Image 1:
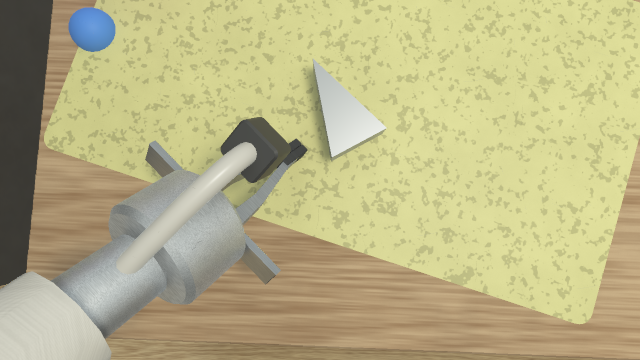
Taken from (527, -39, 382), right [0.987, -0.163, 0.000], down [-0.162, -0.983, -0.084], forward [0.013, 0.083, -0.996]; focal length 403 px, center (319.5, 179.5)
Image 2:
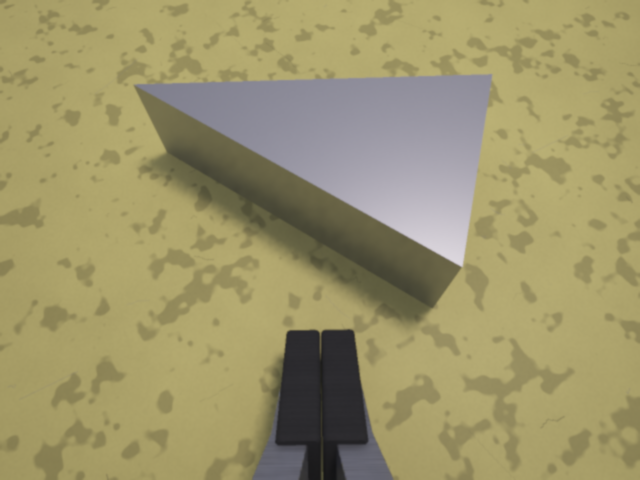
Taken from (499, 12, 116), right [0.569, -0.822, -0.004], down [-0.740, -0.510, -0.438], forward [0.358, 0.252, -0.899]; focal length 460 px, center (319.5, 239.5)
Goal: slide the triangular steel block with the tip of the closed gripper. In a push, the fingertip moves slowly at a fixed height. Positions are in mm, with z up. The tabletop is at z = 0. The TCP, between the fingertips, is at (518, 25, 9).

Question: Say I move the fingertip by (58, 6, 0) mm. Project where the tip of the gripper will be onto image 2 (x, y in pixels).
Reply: (419, 170)

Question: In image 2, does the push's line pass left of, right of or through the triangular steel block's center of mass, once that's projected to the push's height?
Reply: Right of it

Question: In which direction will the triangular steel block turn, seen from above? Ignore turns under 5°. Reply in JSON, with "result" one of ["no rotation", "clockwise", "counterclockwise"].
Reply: {"result": "counterclockwise"}

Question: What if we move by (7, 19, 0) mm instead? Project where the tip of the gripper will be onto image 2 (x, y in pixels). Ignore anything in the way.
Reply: (273, 286)
